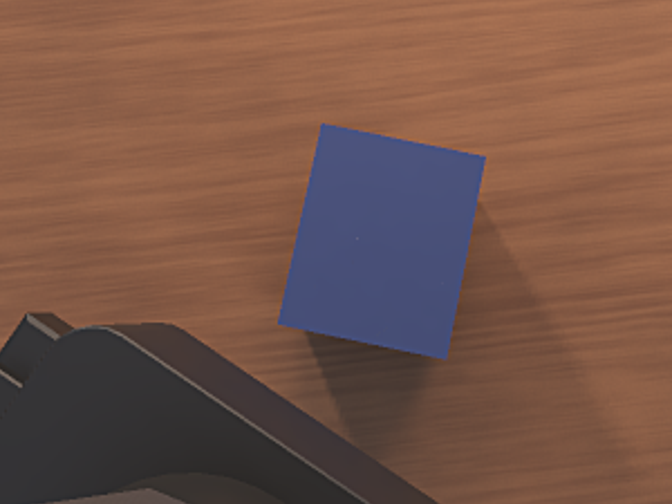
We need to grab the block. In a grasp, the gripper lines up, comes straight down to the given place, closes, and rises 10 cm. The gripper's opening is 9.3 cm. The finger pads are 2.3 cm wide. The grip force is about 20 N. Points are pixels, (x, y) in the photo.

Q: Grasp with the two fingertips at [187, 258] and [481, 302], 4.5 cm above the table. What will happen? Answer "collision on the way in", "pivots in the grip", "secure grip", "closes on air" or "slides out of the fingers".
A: secure grip
